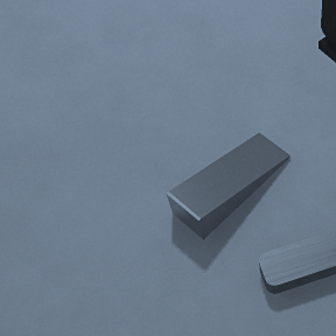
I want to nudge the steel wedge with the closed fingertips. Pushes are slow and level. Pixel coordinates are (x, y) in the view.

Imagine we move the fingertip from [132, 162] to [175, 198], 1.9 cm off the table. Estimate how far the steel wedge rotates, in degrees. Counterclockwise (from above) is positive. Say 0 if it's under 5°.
8
